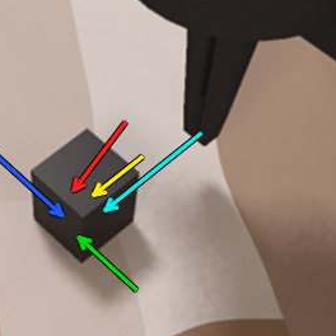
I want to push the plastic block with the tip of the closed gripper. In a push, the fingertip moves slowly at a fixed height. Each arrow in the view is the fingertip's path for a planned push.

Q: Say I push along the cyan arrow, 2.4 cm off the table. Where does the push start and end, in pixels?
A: From [200, 133] to [105, 209]

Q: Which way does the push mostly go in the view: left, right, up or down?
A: left

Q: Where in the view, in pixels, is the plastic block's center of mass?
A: [84, 196]

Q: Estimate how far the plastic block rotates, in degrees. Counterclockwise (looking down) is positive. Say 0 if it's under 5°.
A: -36
